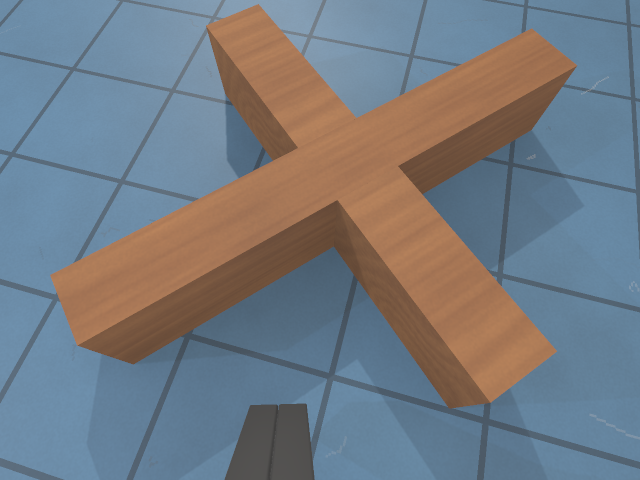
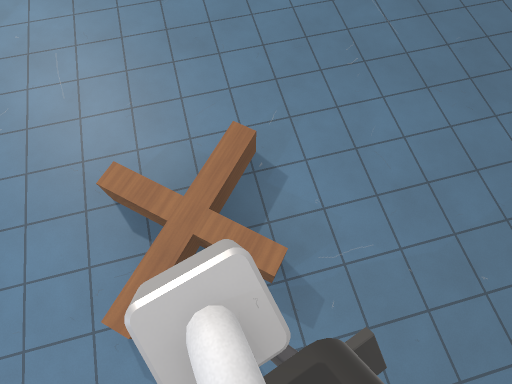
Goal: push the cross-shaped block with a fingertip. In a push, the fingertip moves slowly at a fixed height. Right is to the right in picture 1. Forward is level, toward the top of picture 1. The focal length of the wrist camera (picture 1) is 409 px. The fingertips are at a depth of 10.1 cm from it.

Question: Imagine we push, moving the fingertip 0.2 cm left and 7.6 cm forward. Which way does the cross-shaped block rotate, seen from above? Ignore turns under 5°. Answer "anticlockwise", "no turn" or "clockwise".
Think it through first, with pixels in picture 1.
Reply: The push goes from [279, 422] to [282, 166].
In picture 1, it goes mostly up.
The center of mass is at [344, 186].
The push's line passes left of the center of mass.
Pushing up, left of the center of mass, turns it clockwise.
Answer: clockwise

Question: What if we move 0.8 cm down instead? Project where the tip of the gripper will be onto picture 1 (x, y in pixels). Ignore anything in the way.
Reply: [281, 422]

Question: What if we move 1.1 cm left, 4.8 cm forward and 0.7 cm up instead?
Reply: [245, 235]
